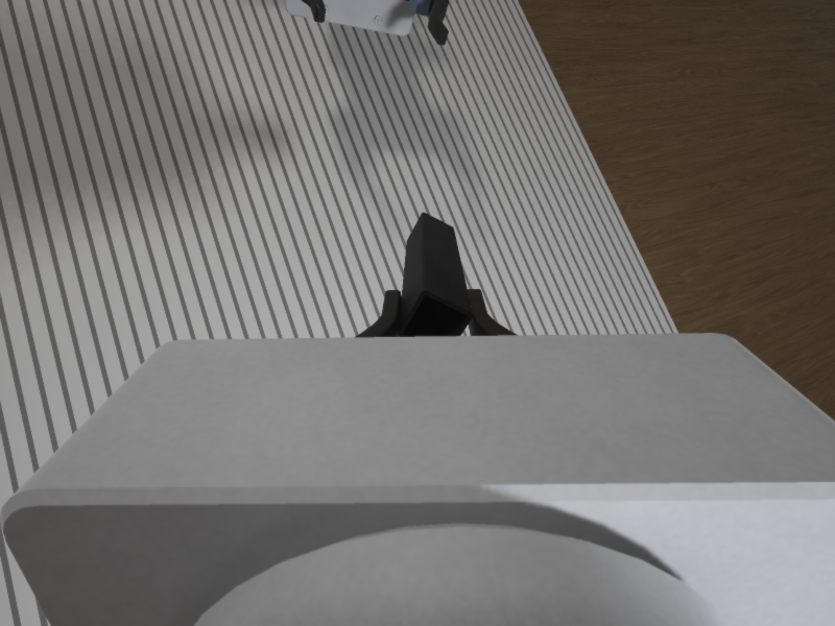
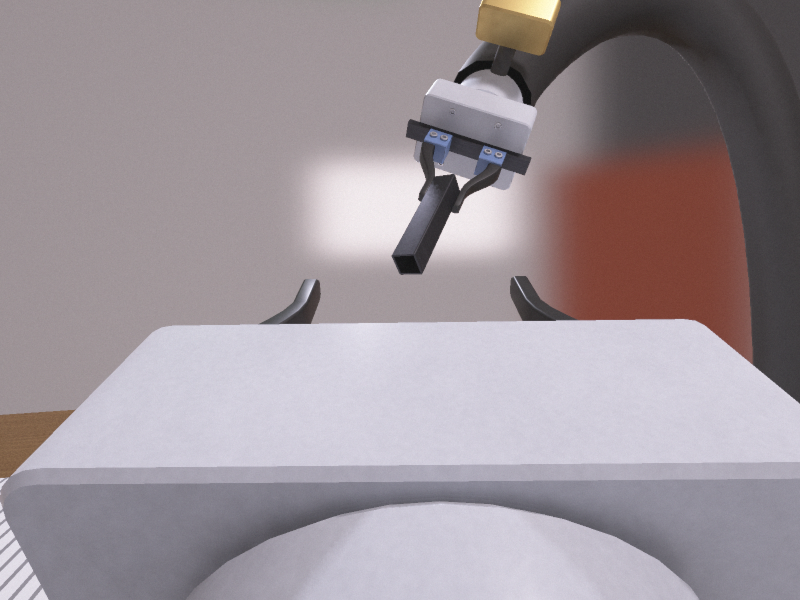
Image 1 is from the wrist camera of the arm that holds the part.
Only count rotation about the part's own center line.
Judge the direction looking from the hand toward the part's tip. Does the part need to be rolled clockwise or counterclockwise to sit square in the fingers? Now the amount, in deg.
Counterclockwise, 29°
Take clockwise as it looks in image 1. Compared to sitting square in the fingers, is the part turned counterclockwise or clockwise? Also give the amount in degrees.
Clockwise, 29°
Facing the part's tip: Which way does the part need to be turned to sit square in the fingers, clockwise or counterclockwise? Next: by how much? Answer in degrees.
Clockwise, 29°
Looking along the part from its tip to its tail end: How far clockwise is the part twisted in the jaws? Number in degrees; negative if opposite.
-29
